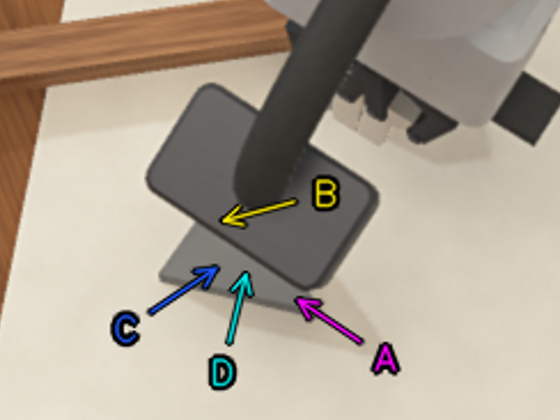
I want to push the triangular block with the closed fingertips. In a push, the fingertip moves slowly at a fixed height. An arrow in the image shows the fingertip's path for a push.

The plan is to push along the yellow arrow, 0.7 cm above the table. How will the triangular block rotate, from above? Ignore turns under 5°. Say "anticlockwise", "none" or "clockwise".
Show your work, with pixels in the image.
The push goes from (294, 201) to (223, 220).
In the image, it goes mostly left.
The center of mass is at (236, 258).
The push's line passes above the center of mass.
Pushing left, above the center of mass, turns it counterclockwise.
Answer: anticlockwise
